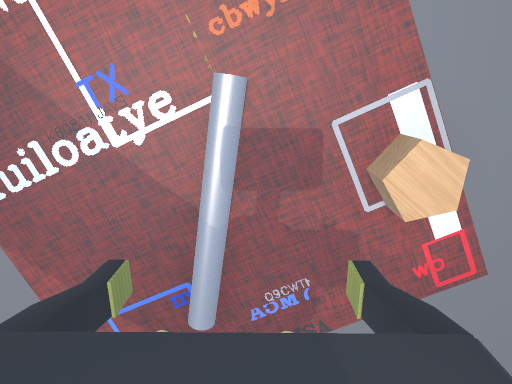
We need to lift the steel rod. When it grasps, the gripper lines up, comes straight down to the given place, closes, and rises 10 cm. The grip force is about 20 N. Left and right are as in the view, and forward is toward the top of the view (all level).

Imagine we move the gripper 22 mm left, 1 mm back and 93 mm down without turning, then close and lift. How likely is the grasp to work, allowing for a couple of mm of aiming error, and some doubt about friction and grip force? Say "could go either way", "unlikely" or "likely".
could go either way

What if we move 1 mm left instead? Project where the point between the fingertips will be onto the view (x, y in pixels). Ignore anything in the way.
(236, 276)

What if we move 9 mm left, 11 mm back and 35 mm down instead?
(226, 260)
